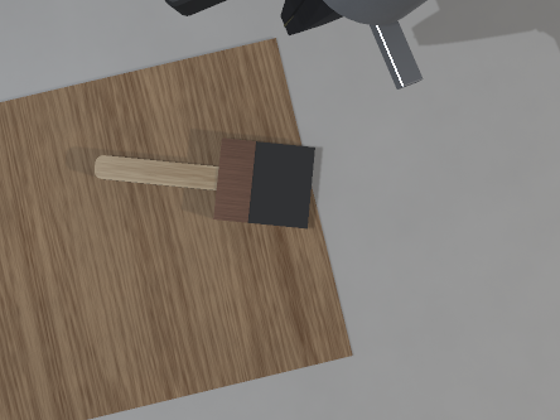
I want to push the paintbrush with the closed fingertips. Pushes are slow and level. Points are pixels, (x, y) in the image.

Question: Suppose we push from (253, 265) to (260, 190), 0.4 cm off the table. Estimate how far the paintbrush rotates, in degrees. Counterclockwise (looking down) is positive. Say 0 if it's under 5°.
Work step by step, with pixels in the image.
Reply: In the image, it goes mostly up.
The center of mass is at (228, 179).
The push's line passes right of the center of mass.
Pushing up, right of the center of mass, turns it counterclockwise.
Answer: 20
